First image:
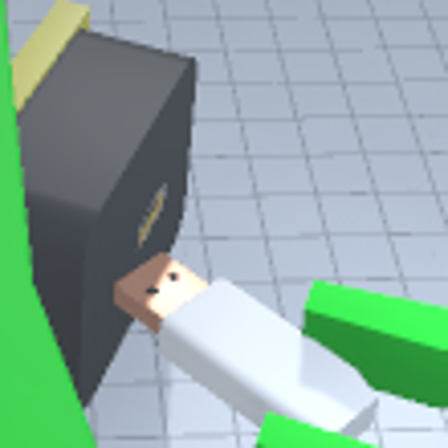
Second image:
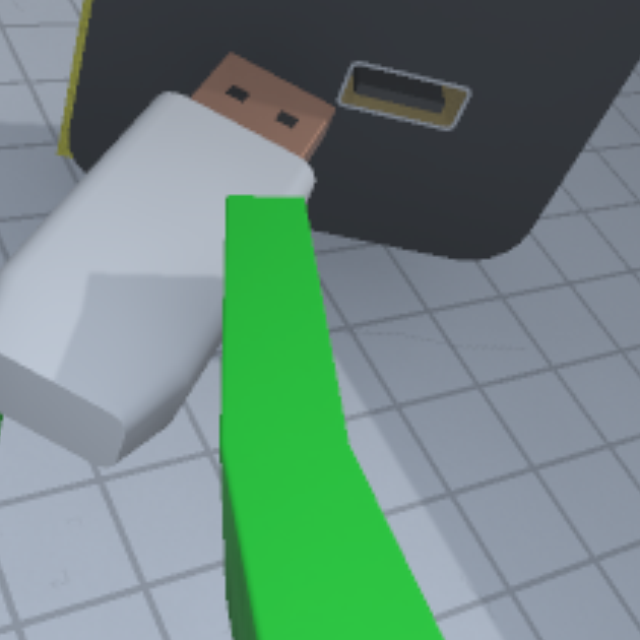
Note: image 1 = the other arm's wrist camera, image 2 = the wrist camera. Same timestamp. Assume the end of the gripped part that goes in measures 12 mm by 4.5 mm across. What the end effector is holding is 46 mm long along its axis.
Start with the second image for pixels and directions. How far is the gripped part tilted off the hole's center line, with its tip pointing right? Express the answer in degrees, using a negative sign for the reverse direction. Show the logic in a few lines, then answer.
Tip at (276, 96)
30 mm back along its center line: (142, 273)
If it were straight, that would be at (281, 318)
The difference has a component of 132.0 px left
At about 12.18 px/mm, that's 132.0 / 12.18 = 10.8 mm
Its tail end leans asin(10.8 / 30) = 21° that way, so its tip points right
=> 21
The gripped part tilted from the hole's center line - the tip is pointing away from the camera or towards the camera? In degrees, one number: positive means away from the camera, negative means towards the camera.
9
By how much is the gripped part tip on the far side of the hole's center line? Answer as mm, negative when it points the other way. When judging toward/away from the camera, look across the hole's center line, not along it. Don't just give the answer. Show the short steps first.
The second image: tip at (276, 96), hole at (404, 96)
The first image: tip at (137, 276), hole at (151, 216)
Let g be the gap along the axis, d the offset away from the second image's camera, and s the offset to the right in the second image
s ≈ -12.8 mm
In the second image it looks -2.3 mm out along the axis: 0.6 g + 0.8 d + 0.07 s = -2.3
In the first image it looks 0.5 mm out along the axis: 0.98 g + 0.2 d + 0.09 s = 0.5
Solving: g = 2.4 mm, d = -3.6 mm
=> -3.6
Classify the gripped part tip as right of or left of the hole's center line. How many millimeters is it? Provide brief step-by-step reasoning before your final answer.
Tip at (276, 96), hole at (404, 96)
Gap along the axis ≈ 2.4 mm
Pushed straight in, it lands at (276, 81)
Its miss has a component of 125.7 px left
Scale that way ≈ 9.81 px/mm
Offset = 125.7 / 9.81 = 12.8 mm
=> left, 12.8 mm
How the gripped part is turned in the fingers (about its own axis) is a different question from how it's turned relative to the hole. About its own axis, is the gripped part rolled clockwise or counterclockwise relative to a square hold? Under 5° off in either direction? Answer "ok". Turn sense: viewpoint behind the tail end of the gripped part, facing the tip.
clockwise
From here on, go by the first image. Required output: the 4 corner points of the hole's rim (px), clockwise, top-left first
(163, 184), (162, 205), (138, 248), (139, 228)
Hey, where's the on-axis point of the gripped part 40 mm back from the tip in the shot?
(322, 408)
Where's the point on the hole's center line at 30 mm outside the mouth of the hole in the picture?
(316, 264)
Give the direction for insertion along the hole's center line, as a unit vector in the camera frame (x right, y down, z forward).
[-0.93, -0.26, 0.28]
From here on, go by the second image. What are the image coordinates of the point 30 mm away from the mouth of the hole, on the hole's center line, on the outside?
(436, 311)
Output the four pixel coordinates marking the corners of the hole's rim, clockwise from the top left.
(355, 63), (468, 91), (450, 127), (339, 102)
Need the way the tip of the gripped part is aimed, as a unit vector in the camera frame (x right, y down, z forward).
[0.37, -0.63, 0.68]
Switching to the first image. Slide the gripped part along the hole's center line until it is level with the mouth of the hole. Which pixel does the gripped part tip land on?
(123, 272)
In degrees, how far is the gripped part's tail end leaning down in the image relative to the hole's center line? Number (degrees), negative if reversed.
16
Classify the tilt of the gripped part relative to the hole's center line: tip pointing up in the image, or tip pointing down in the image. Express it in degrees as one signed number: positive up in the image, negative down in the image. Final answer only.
16
